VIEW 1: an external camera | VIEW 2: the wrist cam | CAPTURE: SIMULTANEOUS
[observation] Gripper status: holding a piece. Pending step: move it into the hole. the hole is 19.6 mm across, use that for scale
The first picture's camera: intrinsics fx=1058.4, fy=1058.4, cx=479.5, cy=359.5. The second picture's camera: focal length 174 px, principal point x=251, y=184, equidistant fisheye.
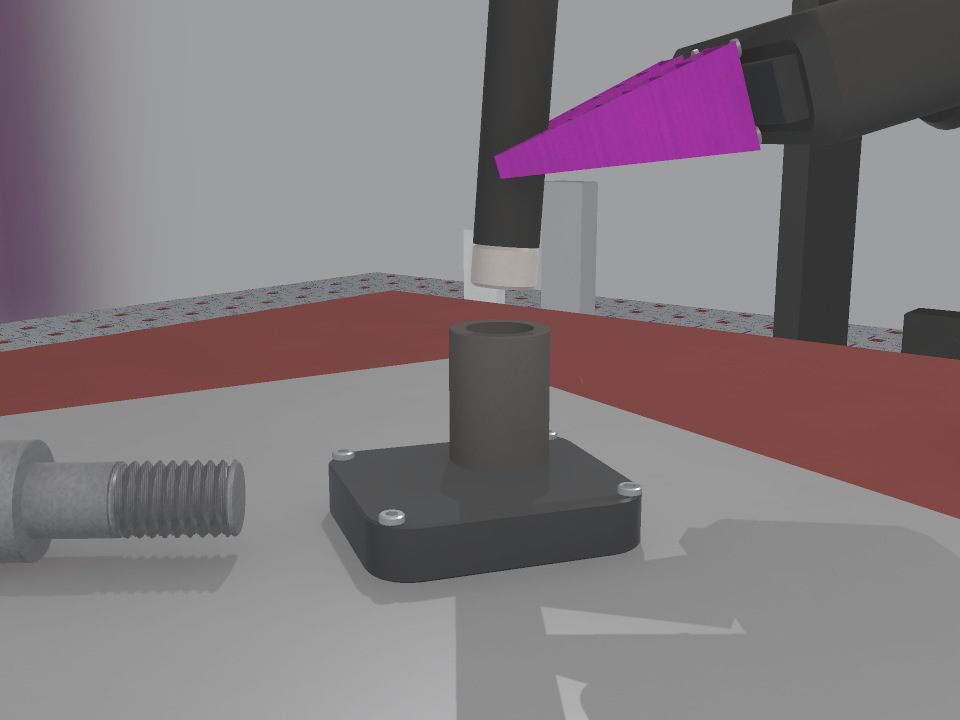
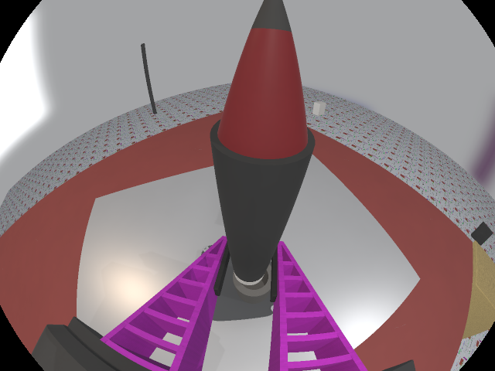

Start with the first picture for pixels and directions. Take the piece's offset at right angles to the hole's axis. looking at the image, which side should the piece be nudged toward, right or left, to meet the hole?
left

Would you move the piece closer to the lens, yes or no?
No

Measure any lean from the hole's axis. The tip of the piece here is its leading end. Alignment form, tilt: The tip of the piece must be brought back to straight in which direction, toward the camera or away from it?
The tip must be brought back 3° away from the camera.

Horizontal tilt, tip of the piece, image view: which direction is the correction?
Right
